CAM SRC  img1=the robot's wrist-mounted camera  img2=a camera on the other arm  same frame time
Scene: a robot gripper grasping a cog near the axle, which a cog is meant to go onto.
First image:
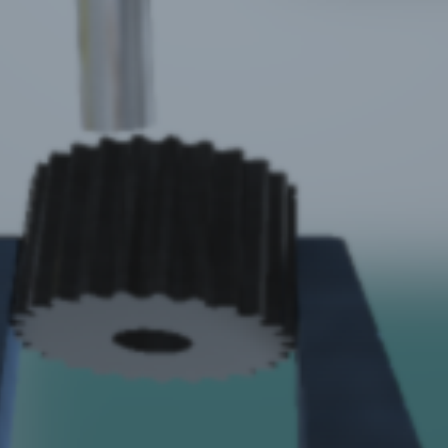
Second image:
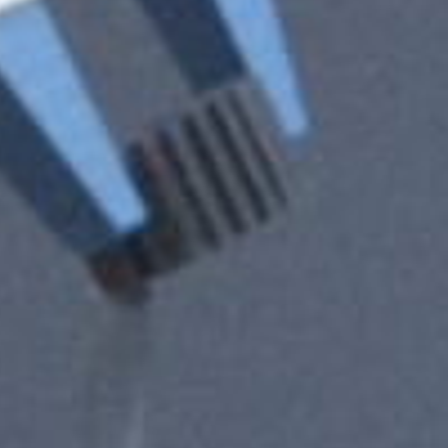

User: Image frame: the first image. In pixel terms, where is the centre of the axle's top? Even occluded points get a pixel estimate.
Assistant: [118, 125]

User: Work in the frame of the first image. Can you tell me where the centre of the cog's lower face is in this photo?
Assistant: [164, 191]

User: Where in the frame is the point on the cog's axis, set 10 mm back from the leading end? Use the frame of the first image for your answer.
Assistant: [156, 294]

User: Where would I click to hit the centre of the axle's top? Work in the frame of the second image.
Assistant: [123, 292]

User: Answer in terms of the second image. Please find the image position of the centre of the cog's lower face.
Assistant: [205, 240]

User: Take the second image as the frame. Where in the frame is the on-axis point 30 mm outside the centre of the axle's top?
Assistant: [144, 41]

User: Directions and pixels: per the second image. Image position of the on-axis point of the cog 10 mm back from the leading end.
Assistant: [166, 161]

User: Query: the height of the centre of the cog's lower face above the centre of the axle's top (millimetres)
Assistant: 7.9

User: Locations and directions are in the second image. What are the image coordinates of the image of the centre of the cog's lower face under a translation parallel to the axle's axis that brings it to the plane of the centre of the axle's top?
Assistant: [198, 304]

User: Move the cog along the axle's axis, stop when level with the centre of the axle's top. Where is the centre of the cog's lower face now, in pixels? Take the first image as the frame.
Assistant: [161, 109]

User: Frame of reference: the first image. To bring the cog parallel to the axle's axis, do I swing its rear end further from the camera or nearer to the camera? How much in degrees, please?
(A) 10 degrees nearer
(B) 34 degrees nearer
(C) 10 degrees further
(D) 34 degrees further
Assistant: D

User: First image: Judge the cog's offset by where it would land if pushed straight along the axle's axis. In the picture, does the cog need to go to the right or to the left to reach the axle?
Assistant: It needs to go to the left.

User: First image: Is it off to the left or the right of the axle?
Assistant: right

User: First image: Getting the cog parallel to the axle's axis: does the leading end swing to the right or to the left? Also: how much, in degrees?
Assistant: 7 degrees left

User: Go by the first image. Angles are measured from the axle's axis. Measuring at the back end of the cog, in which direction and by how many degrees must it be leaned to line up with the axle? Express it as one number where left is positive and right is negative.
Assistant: -7°

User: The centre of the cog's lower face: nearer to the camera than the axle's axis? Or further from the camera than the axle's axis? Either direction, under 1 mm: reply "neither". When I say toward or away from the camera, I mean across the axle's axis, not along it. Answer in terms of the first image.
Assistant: Further

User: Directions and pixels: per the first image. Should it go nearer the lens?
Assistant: Yes
